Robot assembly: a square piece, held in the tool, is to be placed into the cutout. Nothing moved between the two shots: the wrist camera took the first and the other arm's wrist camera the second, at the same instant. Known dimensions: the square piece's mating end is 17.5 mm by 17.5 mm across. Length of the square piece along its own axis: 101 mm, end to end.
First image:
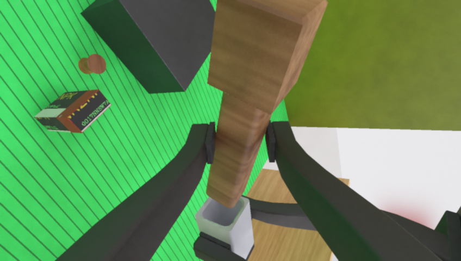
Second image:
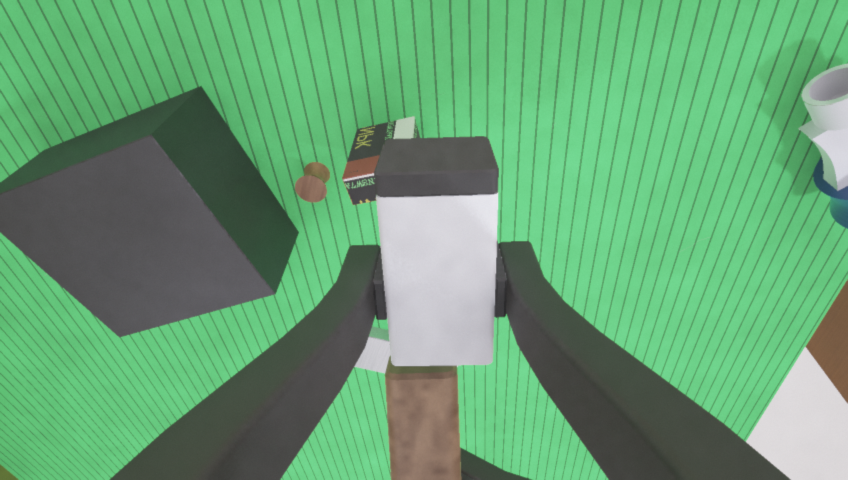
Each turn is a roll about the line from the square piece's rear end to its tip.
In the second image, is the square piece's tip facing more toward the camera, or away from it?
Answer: toward
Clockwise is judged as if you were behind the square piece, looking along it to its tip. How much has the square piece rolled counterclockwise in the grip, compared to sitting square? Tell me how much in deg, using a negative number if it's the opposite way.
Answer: -29.4
